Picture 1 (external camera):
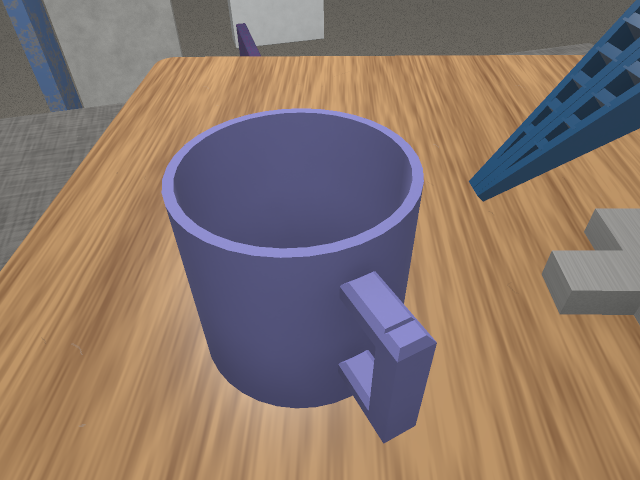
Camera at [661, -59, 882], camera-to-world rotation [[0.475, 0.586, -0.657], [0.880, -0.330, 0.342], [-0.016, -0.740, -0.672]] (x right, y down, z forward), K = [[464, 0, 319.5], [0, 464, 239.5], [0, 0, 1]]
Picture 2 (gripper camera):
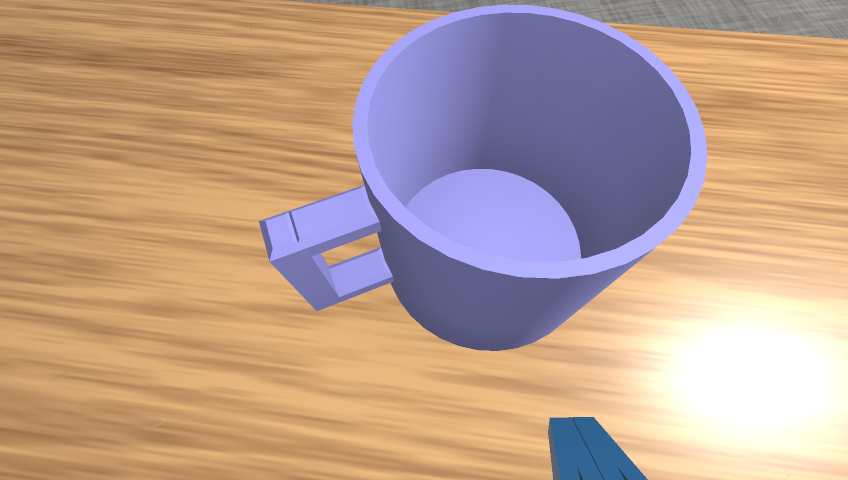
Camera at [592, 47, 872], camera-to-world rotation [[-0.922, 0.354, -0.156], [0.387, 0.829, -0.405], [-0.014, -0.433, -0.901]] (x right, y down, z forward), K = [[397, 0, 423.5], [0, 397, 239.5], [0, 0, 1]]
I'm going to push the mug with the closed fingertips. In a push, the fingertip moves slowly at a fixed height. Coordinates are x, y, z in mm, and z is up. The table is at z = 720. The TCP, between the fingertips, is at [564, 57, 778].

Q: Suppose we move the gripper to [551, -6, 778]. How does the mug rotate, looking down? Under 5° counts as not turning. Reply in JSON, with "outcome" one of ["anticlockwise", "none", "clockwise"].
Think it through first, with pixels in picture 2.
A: The push goes from [570, 424] to [490, 177].
In picture 2, it goes mostly up.
The center of mass is at [481, 216]. Projected to the push's height, it's at [491, 172].
The push's line passes through the center of mass.
Pushing up, through the center of mass, slides it with almost no turn.
Answer: {"outcome": "none"}
